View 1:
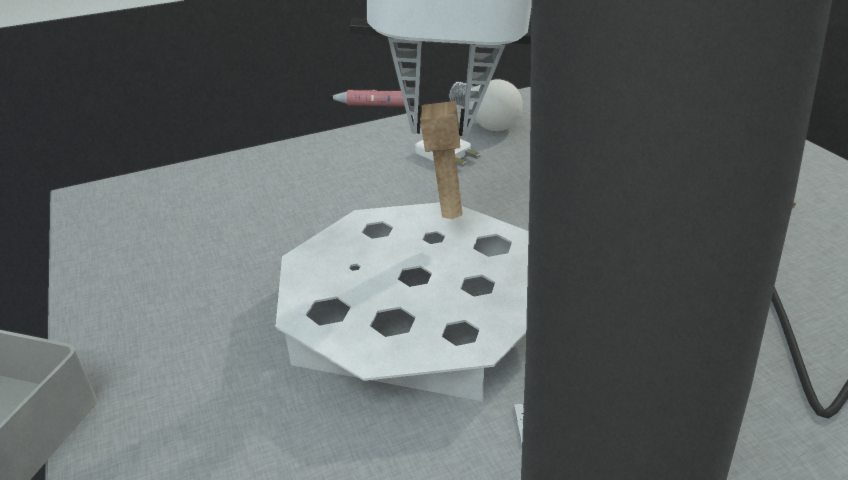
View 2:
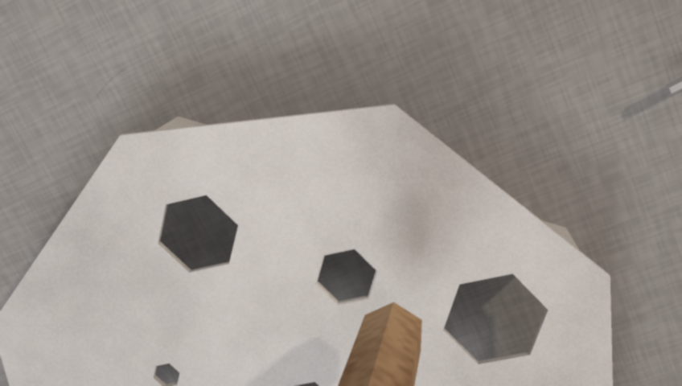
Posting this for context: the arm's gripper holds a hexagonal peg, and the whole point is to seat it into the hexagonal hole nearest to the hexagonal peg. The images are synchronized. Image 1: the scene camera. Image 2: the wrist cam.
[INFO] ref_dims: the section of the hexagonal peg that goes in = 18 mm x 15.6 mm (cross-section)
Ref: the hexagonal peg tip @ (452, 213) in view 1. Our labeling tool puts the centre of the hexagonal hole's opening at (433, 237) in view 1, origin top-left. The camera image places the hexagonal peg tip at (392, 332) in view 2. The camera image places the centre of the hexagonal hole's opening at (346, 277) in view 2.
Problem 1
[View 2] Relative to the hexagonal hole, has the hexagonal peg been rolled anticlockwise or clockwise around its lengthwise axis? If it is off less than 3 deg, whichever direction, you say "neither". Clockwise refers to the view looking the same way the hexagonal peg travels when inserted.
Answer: anticlockwise
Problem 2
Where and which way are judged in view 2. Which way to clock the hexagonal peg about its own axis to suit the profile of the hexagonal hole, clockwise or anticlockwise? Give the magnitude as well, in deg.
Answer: clockwise, 15 deg
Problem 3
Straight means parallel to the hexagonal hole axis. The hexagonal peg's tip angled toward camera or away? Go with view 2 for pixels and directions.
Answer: away
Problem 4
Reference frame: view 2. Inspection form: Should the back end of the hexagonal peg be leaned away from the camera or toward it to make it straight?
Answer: The back end should be leaned 2° away from the camera.
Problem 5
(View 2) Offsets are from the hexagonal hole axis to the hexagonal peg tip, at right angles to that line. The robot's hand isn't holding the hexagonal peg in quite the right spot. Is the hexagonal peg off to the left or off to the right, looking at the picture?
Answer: It's off to the right.
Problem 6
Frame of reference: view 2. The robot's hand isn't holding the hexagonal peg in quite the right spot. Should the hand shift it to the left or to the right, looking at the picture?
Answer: It should shift it to the left.
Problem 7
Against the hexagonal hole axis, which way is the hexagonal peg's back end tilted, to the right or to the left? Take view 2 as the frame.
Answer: left
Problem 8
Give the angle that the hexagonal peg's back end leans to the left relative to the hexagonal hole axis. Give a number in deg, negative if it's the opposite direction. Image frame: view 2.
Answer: +6
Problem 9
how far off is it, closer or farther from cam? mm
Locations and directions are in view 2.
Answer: farther, 3.1 mm
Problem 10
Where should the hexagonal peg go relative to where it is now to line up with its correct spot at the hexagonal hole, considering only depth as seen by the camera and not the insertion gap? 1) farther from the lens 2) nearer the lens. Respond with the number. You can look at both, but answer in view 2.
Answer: 2
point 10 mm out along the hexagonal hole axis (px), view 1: (433, 226)
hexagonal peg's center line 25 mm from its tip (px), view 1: (448, 184)
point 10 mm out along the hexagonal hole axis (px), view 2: (343, 291)
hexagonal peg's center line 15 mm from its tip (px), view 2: (385, 358)
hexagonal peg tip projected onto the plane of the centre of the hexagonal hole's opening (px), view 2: (394, 293)
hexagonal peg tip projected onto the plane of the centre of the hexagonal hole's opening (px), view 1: (452, 240)
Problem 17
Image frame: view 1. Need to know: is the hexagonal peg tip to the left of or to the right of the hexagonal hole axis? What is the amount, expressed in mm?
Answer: right, 14.9 mm
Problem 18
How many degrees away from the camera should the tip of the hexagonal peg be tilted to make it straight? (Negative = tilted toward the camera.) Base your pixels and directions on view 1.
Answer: 2°
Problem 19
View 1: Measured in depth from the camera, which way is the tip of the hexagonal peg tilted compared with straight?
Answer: Toward the camera
